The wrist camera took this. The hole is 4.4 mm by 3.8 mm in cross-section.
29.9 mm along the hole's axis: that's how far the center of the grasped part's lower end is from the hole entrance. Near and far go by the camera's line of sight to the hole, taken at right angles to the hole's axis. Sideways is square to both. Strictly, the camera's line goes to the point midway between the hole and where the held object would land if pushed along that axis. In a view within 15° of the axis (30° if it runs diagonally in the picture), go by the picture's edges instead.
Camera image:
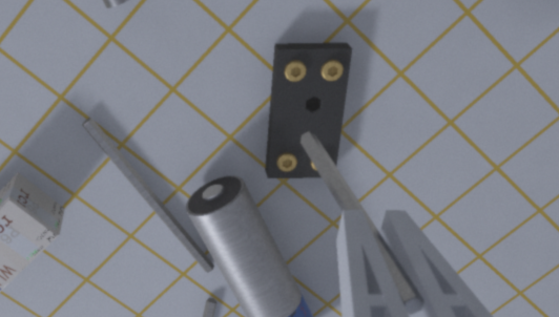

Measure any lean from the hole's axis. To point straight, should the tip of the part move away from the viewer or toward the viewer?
away
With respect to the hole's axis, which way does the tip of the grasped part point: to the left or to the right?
left
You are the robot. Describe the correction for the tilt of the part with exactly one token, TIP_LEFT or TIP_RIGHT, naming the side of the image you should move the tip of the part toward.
TIP_RIGHT
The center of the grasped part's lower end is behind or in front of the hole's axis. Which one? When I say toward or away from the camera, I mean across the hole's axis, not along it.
in front
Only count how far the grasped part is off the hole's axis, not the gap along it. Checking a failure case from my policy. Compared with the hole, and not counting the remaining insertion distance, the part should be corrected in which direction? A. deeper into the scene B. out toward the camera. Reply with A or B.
A
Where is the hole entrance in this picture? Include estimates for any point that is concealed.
(314, 104)
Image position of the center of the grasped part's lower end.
(307, 138)
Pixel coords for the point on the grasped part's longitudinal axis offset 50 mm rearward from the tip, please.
(385, 262)
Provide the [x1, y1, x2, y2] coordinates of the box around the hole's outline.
[306, 97, 321, 111]
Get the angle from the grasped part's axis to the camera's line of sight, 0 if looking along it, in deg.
29.0°
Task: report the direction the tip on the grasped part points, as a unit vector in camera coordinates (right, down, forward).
[-0.06, -0.49, 0.87]
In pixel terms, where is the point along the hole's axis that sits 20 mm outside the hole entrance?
(331, 134)
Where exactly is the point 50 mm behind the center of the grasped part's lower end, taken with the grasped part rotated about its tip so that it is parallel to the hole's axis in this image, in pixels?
(369, 261)
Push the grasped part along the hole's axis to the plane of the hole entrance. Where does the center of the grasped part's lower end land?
(284, 92)
